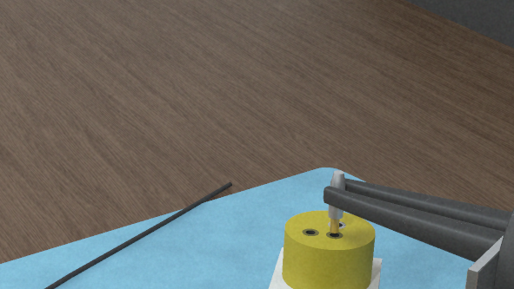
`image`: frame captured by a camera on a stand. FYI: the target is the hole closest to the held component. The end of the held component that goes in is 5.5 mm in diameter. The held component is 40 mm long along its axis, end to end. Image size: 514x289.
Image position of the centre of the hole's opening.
(334, 235)
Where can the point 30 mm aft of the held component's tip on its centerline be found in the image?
(337, 187)
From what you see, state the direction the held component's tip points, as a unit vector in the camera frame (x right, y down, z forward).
[-0.06, 0.93, 0.37]
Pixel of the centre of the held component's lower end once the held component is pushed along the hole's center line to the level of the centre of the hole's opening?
(333, 234)
